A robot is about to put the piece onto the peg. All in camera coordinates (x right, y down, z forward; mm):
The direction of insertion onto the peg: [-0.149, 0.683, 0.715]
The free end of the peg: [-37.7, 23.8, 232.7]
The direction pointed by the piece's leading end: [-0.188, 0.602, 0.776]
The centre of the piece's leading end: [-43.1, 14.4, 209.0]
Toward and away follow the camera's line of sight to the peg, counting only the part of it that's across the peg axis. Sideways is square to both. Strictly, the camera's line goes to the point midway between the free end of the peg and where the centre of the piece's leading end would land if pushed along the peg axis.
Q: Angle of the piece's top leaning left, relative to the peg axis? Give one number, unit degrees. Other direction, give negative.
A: -2

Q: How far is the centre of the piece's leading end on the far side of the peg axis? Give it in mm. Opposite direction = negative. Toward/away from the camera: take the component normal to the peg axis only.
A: -8.6

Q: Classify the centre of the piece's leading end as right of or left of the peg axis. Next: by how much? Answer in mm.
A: Left, 9.7 mm

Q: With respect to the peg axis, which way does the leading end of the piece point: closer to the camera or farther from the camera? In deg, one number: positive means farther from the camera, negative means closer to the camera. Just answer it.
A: 6
